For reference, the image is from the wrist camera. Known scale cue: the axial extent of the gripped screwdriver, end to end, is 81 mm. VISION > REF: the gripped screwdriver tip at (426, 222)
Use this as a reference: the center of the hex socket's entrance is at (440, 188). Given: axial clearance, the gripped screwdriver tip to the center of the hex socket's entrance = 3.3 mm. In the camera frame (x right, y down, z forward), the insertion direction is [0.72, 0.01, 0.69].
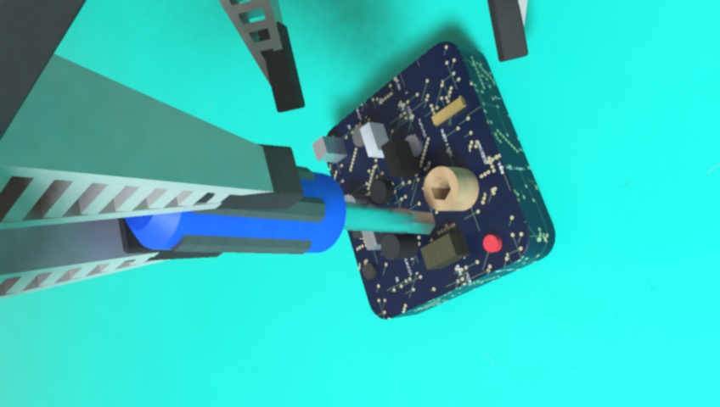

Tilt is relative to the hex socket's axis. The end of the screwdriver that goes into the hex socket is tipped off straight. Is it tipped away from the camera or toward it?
away
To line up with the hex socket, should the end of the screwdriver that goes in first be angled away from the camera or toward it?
toward
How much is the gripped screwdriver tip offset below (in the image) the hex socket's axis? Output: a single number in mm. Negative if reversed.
+9.0
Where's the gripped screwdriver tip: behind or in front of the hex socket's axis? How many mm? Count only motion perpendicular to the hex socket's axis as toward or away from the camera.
1.7 mm behind
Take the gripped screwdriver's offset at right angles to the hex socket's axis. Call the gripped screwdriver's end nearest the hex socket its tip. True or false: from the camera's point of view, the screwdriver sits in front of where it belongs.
False
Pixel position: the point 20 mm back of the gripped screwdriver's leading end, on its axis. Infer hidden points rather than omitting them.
(376, 218)
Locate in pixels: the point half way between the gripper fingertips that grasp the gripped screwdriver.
(252, 205)
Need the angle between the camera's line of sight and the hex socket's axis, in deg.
39
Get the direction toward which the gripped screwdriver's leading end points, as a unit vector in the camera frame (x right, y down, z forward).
[0.67, 0.08, 0.74]
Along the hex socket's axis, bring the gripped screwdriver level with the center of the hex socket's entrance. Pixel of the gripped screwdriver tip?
(434, 222)
